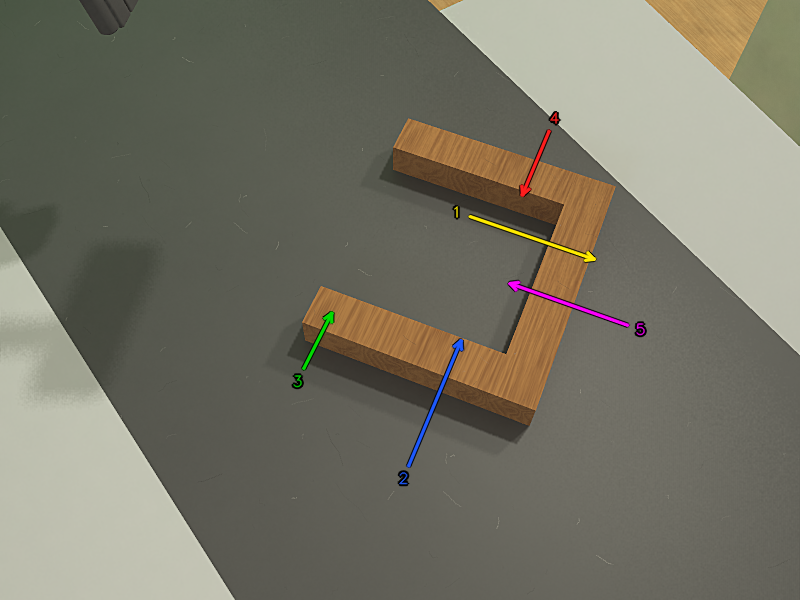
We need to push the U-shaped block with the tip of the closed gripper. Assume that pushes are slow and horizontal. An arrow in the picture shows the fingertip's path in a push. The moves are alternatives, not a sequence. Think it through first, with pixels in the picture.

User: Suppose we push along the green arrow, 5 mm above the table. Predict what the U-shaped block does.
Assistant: Center of mass: (489, 270)
Path: (303, 368) to (331, 313)
Looking along the push, its line passes 69 mm left of the center of mass.
Pushing on the left turns it clockwise.
Answer: It slides, and turns clockwise by about 10° (seen from above).

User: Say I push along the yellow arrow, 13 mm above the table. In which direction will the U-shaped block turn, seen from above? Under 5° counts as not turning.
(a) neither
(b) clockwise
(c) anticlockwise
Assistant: Center of mass: (489, 270)
Path: (470, 216) to (594, 259)
Looking along the push, its line passes 27 mm left of the center of mass.
Pushing on the left turns it clockwise.
Answer: b
